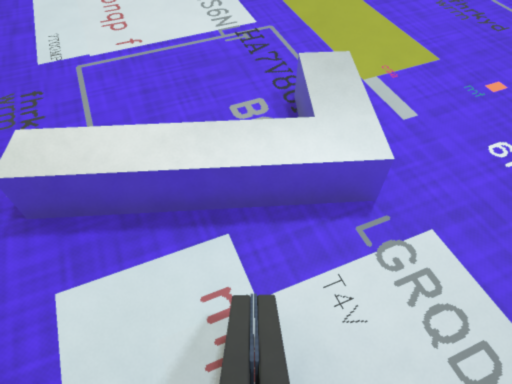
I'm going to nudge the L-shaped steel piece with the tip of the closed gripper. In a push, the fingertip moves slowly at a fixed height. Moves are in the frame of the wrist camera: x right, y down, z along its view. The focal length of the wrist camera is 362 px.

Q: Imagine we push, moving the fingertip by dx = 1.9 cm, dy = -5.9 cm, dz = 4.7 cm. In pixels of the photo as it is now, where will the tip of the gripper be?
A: (298, 149)

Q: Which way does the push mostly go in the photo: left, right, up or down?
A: up

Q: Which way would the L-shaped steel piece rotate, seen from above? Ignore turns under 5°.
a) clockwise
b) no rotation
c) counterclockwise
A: c
